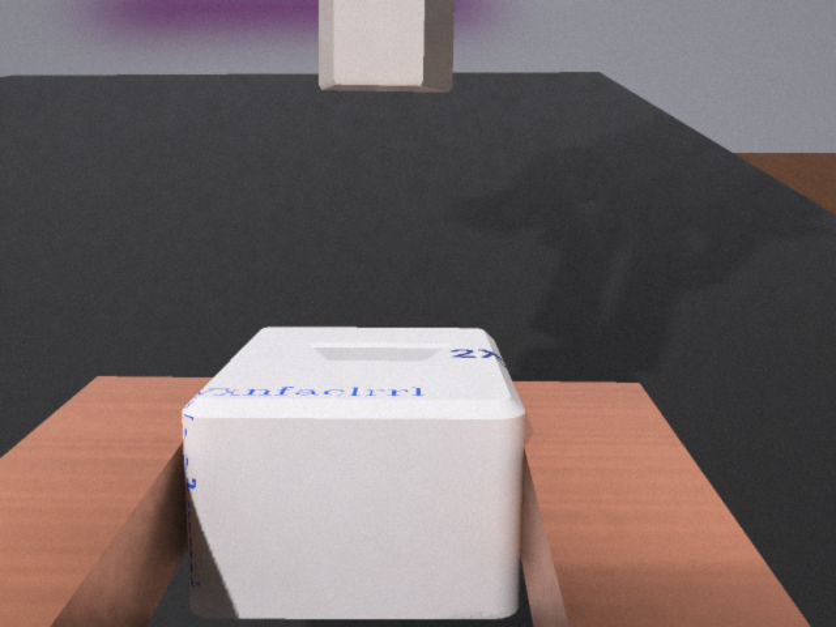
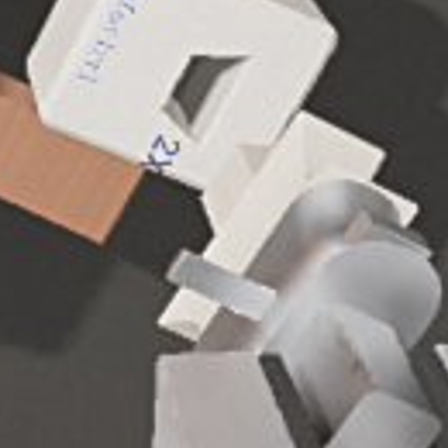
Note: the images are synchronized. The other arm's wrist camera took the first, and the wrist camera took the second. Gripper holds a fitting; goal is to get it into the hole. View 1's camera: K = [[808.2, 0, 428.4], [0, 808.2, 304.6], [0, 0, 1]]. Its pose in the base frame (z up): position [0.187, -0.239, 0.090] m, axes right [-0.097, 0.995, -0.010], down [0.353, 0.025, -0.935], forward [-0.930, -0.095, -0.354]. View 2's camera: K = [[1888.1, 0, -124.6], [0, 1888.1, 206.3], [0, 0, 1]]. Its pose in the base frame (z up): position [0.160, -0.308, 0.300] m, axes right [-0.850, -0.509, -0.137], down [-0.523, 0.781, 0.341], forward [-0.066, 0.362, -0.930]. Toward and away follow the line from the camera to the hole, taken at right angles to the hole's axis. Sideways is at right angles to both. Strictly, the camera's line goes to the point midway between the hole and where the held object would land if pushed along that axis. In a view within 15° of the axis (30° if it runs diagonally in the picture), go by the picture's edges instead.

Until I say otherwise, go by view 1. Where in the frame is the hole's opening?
(378, 351)
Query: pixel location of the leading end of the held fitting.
(381, 88)
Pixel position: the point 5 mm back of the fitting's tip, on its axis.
(382, 33)
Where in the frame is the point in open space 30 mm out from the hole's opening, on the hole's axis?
(377, 38)
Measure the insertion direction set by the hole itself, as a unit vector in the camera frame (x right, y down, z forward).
[-0.01, 0.99, 0.17]
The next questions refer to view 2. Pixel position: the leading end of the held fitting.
(242, 179)
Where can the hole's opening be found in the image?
(200, 94)
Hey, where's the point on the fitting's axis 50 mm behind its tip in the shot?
(342, 403)
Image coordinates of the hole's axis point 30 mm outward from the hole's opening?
(248, 191)
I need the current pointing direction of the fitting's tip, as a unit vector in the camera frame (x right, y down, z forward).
[-0.02, -0.44, 0.90]
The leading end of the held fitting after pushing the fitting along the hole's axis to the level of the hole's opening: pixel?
(202, 97)
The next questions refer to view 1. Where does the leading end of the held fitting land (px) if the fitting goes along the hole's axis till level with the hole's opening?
(382, 350)
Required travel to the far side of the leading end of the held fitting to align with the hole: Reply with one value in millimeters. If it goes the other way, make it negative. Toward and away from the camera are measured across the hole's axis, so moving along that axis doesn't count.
-0.4
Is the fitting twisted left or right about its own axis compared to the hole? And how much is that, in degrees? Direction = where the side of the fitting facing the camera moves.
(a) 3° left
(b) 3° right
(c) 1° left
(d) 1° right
a
